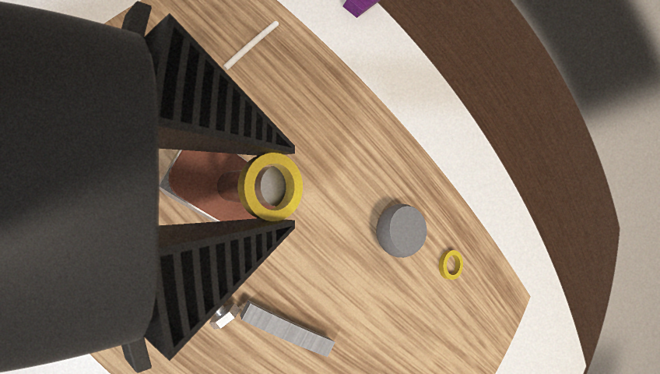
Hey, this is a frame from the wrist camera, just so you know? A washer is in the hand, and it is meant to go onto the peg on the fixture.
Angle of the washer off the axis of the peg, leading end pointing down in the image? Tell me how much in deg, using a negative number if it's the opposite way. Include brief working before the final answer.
Leading end at (267, 186)
10 mm back along its center line: (279, 186)
If it were straight, that would be at (279, 186)
The difference has a component of 0.0 px up in the image
At about 2.5 px/mm, that's 0.0 / 2.5 = 0.0 mm
Its tail end leans asin(0.0 / 10) = 0° that way
So: 0
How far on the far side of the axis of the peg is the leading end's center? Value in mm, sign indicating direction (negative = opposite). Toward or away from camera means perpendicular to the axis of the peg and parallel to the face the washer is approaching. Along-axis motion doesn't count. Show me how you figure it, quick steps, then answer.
Leading end at (267, 186), peg at (278, 186)
Gap along the axis ≈ 1.2 mm
Pushed straight on, it lands at (265, 186)
Its miss has a component of 12.7 px closer to the camera
Scale that way ≈ 1.95 px/mm
Offset = 12.7 / 1.95 = 6.5 mm
So: -6.5
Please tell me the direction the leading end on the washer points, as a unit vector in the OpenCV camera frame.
[-0.67, 0.00, 0.74]
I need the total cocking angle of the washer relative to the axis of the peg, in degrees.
0
